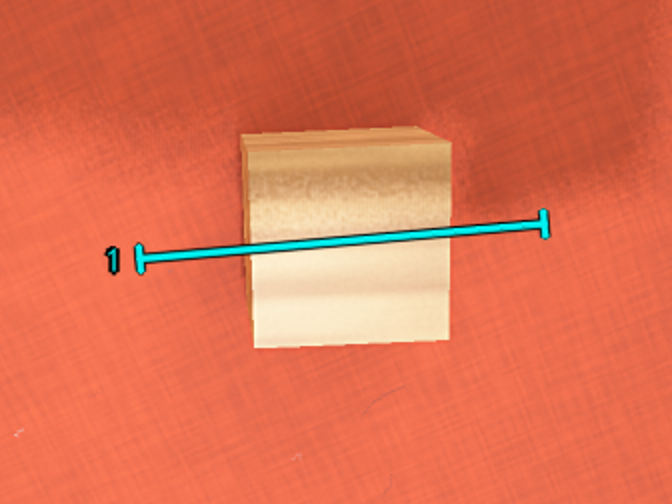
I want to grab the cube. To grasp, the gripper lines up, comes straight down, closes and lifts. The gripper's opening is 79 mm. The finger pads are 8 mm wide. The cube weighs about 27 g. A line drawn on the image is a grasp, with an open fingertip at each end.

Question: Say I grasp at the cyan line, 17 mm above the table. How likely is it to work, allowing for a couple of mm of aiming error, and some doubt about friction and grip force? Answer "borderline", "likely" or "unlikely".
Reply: likely
